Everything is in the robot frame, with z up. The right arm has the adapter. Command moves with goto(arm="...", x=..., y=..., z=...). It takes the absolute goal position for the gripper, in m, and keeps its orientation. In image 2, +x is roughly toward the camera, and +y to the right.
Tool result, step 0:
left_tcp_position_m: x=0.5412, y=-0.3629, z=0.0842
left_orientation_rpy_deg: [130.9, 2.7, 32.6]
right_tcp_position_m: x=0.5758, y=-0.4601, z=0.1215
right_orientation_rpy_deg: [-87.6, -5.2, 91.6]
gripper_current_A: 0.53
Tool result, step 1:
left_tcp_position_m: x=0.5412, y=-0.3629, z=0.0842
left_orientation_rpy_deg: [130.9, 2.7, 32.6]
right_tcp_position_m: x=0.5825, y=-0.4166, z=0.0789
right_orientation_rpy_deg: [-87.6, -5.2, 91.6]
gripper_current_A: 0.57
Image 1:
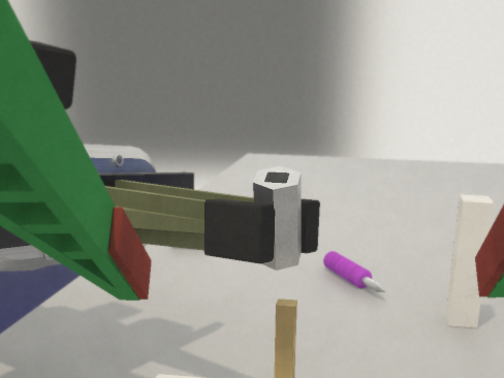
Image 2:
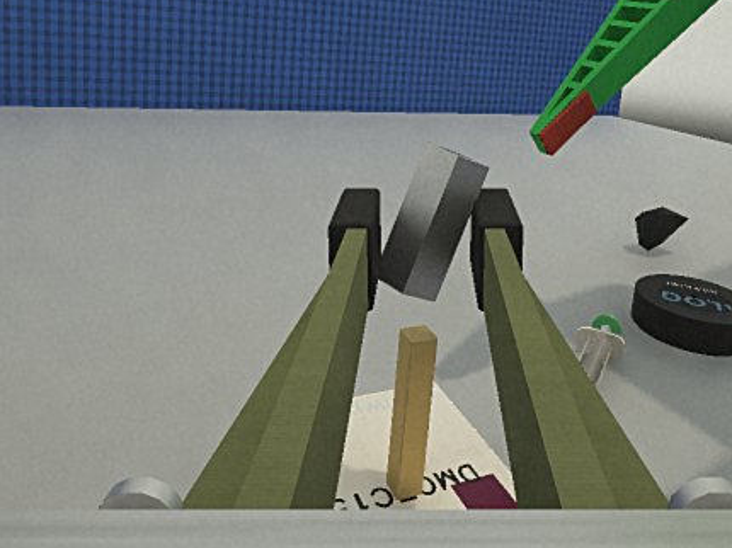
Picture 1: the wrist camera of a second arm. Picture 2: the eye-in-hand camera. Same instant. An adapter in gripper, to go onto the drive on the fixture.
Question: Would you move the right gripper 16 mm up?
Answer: goto(arm="right", x=0.5825, y=-0.4166, z=0.0949)
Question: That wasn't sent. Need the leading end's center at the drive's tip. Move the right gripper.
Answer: goto(arm="right", x=0.5768, y=-0.4129, z=0.0658)
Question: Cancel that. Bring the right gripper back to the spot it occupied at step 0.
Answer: goto(arm="right", x=0.5758, y=-0.4601, z=0.1215)
